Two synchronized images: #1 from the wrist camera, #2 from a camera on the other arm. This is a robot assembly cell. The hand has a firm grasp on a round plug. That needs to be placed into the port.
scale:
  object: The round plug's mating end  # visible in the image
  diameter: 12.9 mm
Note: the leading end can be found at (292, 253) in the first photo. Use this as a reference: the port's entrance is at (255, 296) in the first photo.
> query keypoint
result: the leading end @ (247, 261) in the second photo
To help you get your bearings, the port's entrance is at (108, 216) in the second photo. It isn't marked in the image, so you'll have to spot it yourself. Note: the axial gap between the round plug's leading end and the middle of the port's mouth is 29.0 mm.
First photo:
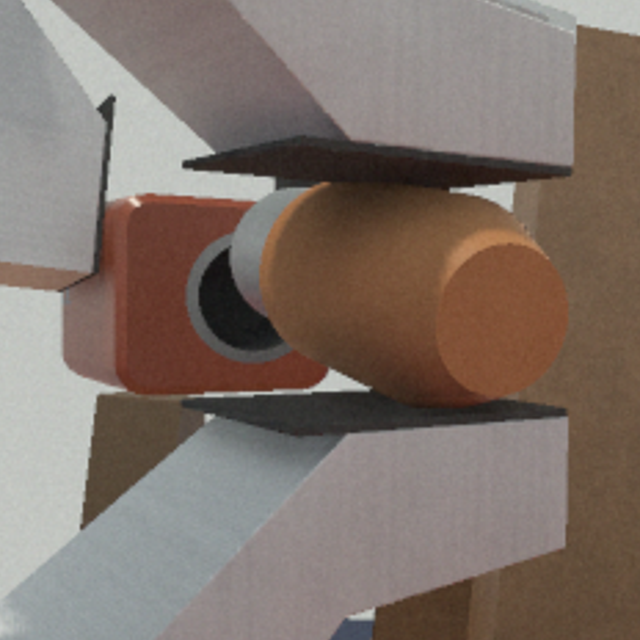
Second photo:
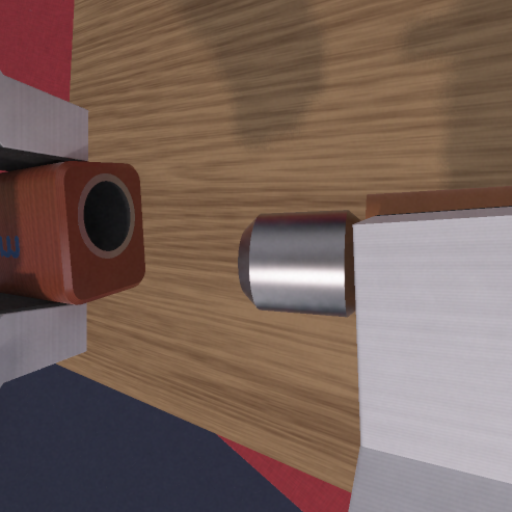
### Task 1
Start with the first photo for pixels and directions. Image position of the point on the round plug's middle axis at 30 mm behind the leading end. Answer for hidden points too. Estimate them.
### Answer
(444, 301)
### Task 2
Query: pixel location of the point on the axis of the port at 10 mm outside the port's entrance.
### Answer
(286, 297)
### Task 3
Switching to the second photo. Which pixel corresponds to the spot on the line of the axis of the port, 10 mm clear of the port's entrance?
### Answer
(151, 214)
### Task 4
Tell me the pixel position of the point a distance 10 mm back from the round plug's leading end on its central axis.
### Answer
(329, 263)
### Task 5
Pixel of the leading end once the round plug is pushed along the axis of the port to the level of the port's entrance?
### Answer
(94, 254)
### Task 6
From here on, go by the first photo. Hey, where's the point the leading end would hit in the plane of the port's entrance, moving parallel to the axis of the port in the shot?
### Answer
(197, 257)
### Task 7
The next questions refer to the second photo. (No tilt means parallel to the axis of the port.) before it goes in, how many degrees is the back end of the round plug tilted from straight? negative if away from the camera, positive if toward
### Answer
-8°
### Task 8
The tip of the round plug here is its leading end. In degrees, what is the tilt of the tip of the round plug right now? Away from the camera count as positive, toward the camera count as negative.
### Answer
-8°
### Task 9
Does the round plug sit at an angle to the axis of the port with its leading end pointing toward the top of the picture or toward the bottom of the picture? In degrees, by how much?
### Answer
down, 1 degree
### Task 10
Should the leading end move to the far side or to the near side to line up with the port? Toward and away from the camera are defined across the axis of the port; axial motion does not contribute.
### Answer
far side
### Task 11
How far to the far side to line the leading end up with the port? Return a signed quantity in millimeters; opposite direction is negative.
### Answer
3.7
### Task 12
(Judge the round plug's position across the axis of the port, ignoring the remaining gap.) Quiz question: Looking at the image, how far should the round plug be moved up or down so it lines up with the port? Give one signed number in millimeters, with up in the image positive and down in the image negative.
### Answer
+7.2 mm
